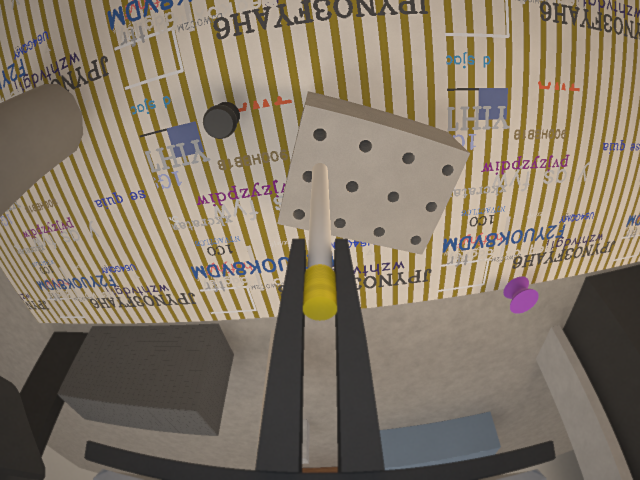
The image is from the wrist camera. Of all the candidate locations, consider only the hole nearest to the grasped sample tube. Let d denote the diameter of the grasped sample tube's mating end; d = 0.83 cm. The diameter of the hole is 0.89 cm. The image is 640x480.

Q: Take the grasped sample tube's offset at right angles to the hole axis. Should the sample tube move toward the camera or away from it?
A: toward
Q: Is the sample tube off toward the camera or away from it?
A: away
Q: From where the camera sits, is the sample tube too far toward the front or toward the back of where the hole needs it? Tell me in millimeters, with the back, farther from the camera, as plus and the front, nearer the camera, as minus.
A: +4.1 mm
